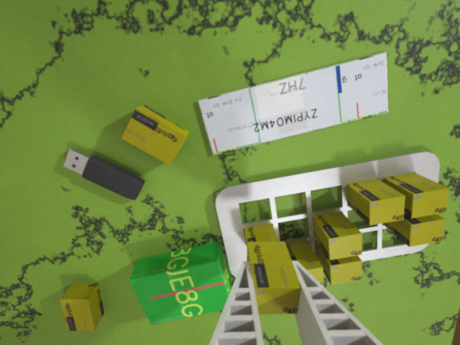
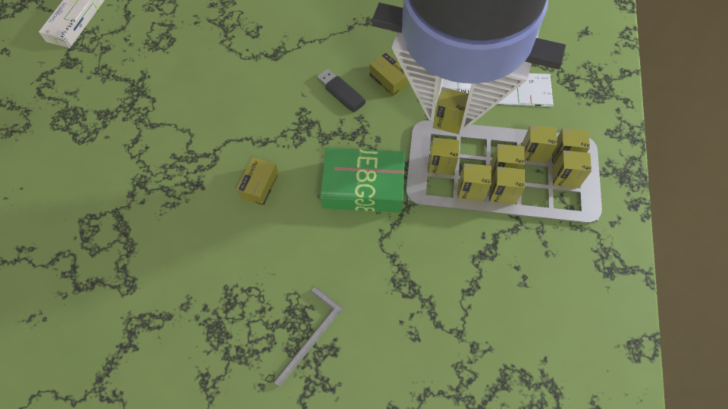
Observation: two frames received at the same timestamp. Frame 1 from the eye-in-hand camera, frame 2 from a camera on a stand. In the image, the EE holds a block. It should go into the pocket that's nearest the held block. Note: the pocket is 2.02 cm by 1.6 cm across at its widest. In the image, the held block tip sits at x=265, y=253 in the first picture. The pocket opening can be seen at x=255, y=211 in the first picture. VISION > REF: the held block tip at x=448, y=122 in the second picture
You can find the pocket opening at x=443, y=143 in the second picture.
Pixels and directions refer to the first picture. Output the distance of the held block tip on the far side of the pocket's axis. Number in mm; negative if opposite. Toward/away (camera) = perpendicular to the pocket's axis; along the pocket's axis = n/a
+5
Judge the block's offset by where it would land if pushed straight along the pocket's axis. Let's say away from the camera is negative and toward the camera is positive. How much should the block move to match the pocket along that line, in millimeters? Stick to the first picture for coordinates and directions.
+5 mm
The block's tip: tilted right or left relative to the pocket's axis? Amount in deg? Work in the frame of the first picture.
1 degree right
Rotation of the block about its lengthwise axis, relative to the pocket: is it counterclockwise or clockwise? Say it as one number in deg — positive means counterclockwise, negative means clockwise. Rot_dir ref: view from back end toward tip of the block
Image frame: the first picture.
-11
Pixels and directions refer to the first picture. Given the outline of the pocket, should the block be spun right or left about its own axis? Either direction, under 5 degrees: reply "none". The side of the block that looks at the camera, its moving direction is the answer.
left
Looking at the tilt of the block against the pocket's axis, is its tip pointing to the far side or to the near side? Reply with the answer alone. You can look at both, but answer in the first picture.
near side
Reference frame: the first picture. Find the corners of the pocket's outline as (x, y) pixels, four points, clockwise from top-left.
x=238, y=203, x=269, y=197, x=272, y=219, x=242, y=224
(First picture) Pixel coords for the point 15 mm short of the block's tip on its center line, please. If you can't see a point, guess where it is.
x=270, y=275
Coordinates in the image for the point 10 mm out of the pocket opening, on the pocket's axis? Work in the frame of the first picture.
x=257, y=219
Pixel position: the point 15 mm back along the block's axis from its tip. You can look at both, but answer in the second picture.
x=450, y=111
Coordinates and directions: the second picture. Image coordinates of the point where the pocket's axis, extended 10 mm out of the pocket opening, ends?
x=444, y=136
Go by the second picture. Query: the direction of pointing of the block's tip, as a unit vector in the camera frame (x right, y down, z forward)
[0.03, 0.40, 0.92]
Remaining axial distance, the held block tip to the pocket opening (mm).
36 mm
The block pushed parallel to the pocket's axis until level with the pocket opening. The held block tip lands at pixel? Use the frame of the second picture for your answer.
x=442, y=149
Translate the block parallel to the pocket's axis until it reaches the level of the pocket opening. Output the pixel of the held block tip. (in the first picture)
x=256, y=218
